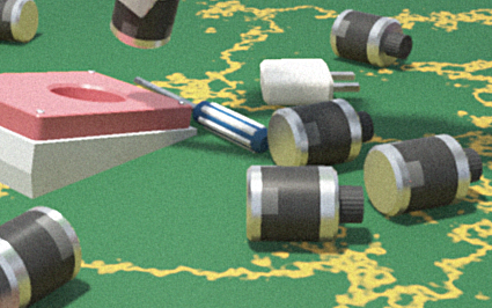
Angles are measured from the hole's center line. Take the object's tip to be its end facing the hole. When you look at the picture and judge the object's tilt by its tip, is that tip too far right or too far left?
The tip is too far left.
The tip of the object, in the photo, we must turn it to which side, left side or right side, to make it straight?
right
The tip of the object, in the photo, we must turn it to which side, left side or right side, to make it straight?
right
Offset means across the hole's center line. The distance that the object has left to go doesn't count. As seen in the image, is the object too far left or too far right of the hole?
Too far right
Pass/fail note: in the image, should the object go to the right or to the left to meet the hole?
To the left
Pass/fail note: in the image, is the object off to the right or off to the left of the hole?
Off to the right
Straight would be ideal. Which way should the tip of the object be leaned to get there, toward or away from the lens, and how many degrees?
Toward the lens, 21°
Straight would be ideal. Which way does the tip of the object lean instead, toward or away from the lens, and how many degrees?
Away from the lens, 21°
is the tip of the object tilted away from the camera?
yes
